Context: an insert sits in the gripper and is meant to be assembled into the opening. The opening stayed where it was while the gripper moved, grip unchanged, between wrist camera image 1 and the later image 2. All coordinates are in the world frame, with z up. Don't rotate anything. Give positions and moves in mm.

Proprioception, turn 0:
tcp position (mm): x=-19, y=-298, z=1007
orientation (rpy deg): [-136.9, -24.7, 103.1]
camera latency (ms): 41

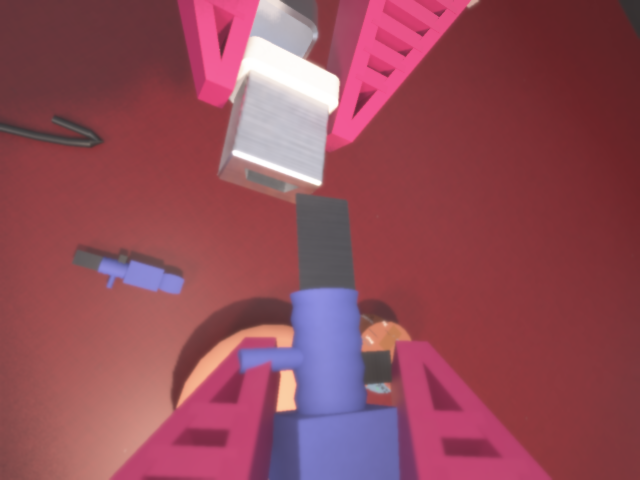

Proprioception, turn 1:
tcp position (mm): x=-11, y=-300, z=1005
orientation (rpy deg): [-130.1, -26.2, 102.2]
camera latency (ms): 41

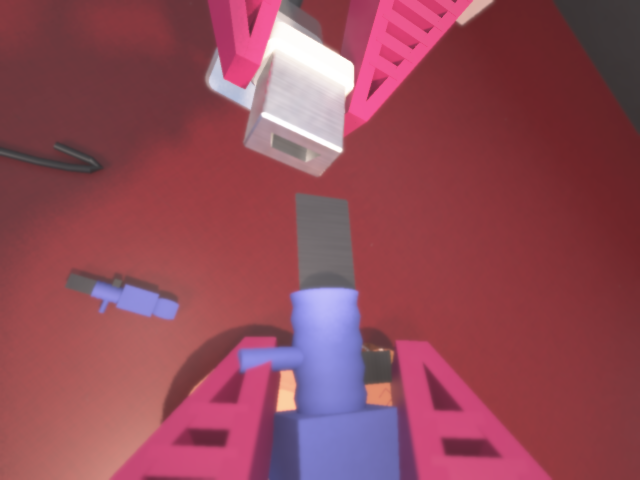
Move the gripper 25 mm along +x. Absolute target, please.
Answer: x=14, y=-300, z=1005
